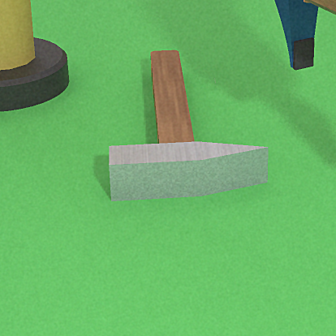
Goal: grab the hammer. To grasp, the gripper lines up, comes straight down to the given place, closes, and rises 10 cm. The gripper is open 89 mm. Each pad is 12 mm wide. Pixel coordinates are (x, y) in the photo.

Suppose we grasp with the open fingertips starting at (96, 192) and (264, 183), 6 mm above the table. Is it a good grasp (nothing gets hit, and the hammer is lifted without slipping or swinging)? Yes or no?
No
